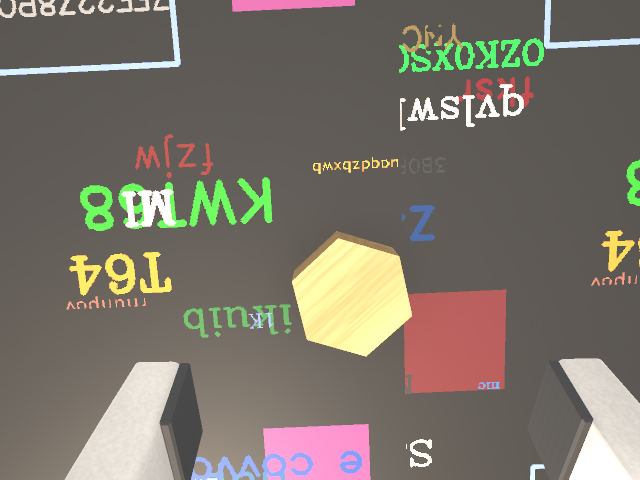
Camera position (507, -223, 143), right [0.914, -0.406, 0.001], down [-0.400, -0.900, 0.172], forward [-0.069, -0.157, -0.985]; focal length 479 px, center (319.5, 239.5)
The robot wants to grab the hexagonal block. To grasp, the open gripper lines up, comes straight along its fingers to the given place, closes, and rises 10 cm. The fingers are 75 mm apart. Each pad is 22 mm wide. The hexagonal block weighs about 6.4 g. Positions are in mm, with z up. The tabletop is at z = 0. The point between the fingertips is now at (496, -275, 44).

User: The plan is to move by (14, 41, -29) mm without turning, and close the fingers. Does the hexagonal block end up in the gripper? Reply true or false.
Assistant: false
